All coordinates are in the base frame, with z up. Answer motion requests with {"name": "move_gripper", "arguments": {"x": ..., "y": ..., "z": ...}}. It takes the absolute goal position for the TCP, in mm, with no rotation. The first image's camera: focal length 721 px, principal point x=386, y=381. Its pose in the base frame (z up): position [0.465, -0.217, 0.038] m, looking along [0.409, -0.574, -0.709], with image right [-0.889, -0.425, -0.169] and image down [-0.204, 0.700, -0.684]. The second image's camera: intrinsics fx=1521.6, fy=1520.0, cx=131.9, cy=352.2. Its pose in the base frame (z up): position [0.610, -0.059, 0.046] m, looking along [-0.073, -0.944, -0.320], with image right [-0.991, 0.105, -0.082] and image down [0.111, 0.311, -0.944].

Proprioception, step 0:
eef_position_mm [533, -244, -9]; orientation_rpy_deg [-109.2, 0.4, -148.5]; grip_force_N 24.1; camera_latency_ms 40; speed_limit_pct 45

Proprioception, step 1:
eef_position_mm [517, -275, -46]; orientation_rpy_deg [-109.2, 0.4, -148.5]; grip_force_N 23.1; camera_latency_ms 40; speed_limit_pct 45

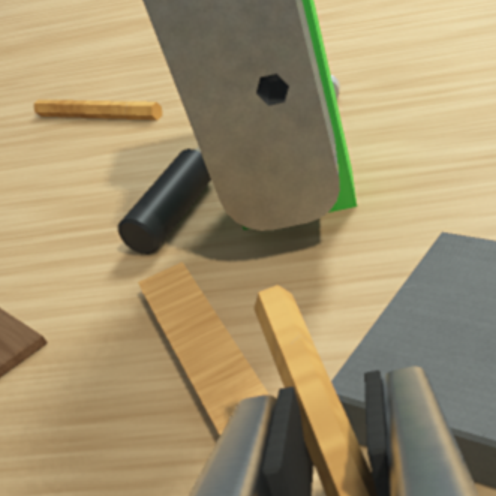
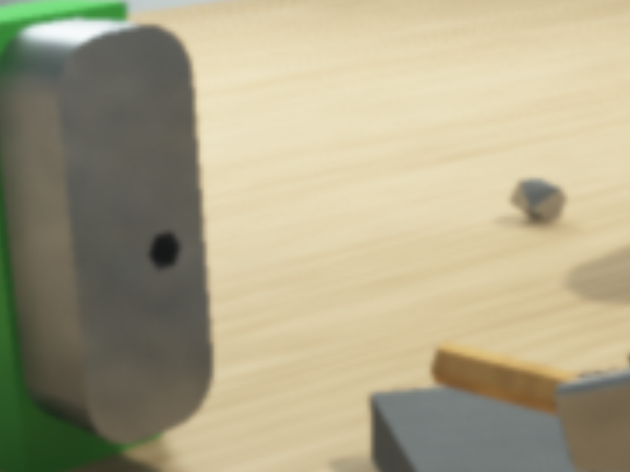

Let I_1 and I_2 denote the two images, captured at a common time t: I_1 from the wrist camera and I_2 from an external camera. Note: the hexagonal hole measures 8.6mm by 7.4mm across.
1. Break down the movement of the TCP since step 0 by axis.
[-16, -31, -37]

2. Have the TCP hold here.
{"name": "move_gripper", "arguments": {"x": 517, "y": -275, "z": -46}}

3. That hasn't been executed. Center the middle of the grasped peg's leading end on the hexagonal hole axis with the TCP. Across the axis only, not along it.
{"name": "move_gripper", "arguments": {"x": 516, "y": -276, "z": -39}}
